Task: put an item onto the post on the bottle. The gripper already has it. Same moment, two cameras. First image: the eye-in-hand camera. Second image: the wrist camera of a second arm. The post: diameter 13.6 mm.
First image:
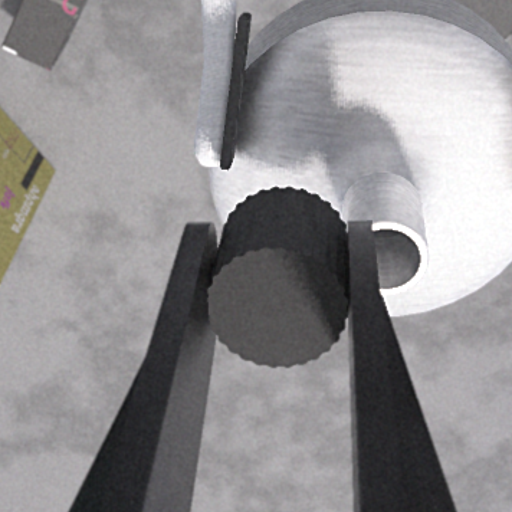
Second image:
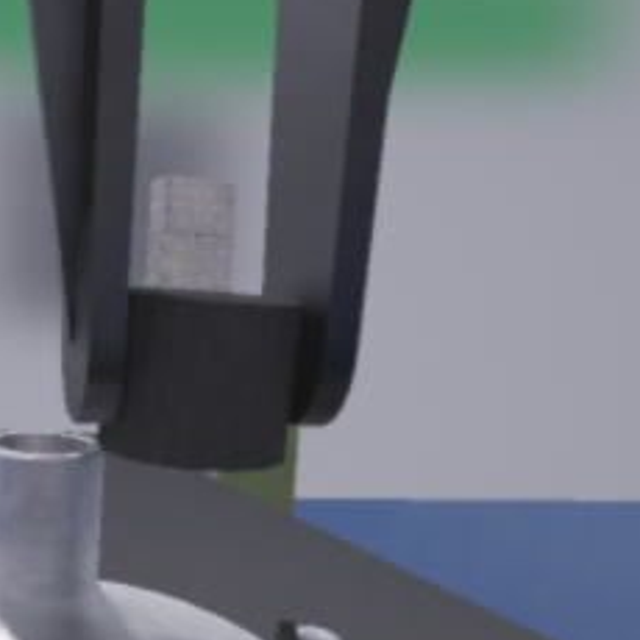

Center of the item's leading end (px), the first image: [285, 242]
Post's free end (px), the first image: [385, 259]
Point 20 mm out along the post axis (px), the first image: [391, 343]
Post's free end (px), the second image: [41, 443]
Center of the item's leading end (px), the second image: [189, 449]
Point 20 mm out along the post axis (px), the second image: [51, 255]
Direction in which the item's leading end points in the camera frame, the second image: [-0.07, 0.98, 0.18]
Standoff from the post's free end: 0.3 mm
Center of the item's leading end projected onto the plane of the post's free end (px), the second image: [189, 452]
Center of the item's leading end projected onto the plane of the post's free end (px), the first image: [285, 241]
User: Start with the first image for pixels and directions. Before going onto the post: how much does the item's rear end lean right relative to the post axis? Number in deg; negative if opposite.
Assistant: -1
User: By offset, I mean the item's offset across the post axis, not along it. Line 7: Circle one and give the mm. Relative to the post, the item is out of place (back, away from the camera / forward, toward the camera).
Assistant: Forward, toward the camera, 2.9 mm
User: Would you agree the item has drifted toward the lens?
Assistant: Yes
